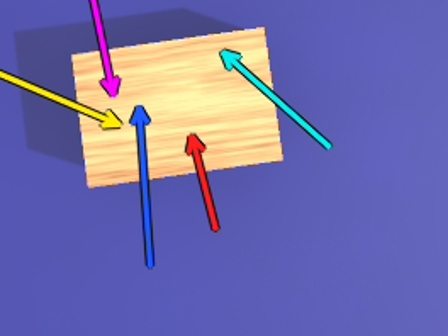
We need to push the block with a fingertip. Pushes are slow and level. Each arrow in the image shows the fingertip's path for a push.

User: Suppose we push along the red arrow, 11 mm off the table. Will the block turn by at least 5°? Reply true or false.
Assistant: false
